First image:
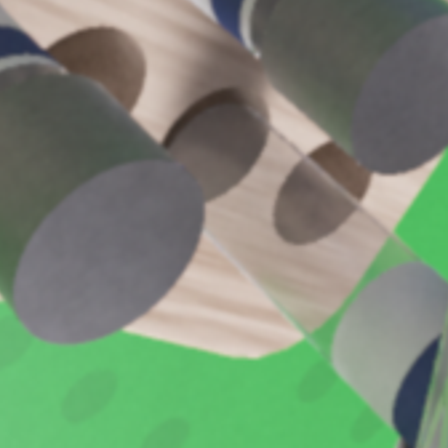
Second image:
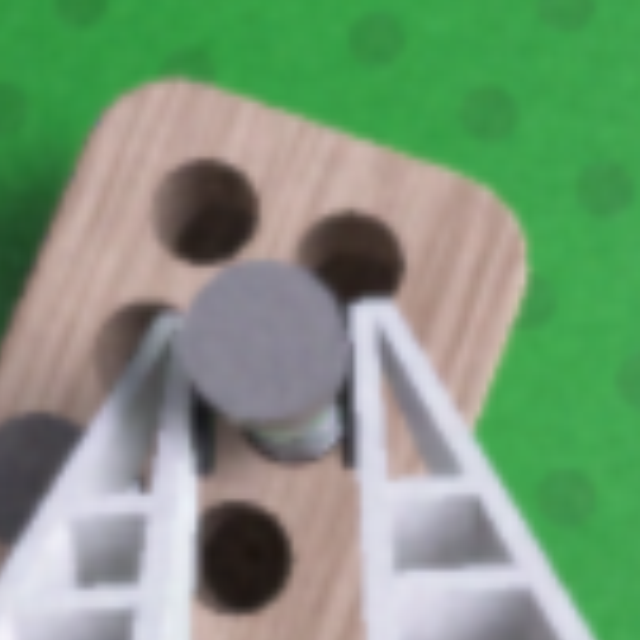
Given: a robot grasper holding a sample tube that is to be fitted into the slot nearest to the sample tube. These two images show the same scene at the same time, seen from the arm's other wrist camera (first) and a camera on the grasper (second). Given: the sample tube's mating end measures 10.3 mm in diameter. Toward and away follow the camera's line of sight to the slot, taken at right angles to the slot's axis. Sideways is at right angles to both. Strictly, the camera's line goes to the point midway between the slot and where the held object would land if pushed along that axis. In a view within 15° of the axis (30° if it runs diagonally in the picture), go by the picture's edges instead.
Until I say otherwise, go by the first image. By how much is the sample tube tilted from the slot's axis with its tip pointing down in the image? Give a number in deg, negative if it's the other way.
0
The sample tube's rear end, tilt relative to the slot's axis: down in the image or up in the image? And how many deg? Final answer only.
0 degrees
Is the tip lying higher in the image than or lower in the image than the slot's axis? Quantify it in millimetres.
0 mm
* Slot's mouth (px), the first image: (213, 146)
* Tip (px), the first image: (210, 151)
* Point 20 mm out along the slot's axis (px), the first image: (350, 277)
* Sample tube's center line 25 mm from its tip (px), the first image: (386, 319)
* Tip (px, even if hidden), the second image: (296, 412)
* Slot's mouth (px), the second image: (293, 409)
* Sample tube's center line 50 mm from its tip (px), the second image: (263, 340)
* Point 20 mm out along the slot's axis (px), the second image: (282, 386)
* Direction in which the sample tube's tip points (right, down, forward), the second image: [0.07, 0.18, 0.98]
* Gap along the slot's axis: 0 mm
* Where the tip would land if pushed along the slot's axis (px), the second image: (296, 412)
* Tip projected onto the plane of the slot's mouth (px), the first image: (209, 150)
